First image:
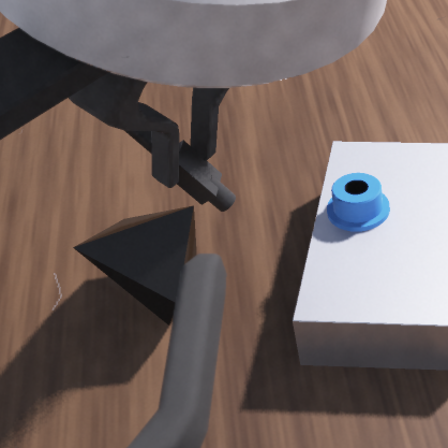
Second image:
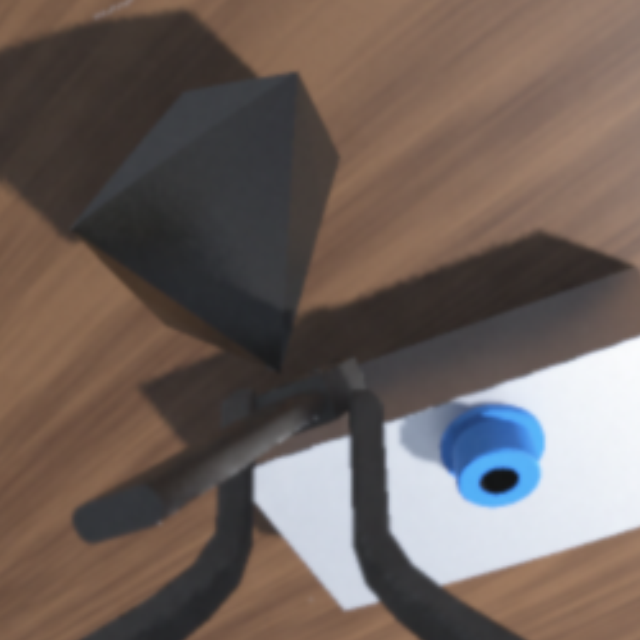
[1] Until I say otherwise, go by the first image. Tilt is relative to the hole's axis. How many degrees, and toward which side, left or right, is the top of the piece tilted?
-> 34 degrees, left

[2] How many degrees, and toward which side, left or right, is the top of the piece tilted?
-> 34 degrees, left

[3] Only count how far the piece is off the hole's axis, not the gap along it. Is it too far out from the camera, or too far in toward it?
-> Too far in toward the camera, 3.8 mm.

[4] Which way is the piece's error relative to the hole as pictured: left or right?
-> Left

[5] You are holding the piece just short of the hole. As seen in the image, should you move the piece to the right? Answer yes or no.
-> Yes
